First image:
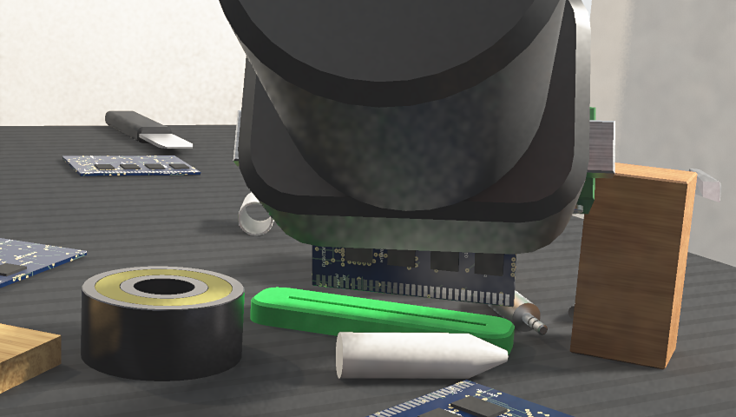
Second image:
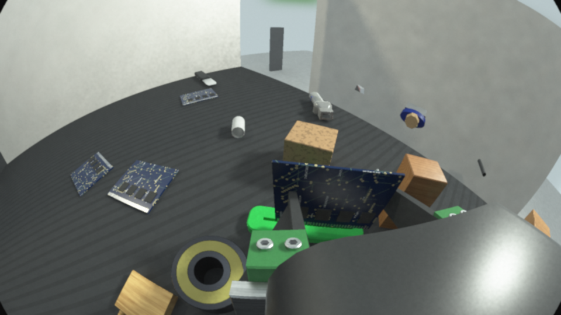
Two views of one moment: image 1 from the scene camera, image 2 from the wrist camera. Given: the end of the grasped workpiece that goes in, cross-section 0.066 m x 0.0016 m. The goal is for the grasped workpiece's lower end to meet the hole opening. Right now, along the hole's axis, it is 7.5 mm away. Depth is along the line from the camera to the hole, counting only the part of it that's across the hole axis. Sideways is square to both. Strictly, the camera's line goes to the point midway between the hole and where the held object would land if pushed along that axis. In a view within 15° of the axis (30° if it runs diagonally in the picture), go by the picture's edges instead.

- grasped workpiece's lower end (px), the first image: [410, 295]
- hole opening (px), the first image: [384, 310]
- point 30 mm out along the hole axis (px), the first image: [391, 220]
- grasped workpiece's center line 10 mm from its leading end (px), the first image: [411, 265]
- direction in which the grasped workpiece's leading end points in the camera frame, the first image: [-0.01, 0.96, 0.26]
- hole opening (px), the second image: [308, 224]
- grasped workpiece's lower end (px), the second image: [323, 225]
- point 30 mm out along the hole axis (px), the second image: [316, 198]
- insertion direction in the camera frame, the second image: [-0.04, 0.78, 0.63]
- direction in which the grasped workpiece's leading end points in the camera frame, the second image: [0.01, 0.73, 0.69]
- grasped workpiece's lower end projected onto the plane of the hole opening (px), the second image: [321, 230]
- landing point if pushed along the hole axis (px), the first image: [409, 317]
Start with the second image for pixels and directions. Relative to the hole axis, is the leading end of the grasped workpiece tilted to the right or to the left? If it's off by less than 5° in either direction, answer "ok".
ok
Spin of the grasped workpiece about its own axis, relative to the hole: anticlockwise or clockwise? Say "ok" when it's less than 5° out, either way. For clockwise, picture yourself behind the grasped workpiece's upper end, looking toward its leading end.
ok
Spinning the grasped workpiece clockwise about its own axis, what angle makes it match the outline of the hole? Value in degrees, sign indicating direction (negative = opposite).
-1
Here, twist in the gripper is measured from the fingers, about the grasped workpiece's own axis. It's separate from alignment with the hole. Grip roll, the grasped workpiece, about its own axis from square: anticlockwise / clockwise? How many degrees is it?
clockwise, 10°
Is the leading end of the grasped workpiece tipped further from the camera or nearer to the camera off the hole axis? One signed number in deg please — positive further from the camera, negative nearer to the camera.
5
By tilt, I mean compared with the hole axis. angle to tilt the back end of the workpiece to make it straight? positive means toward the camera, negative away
-5°
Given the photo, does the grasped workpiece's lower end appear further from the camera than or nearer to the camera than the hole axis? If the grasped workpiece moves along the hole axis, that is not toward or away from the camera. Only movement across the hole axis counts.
nearer
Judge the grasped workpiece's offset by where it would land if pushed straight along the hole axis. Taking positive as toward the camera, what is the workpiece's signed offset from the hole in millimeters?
+2 mm
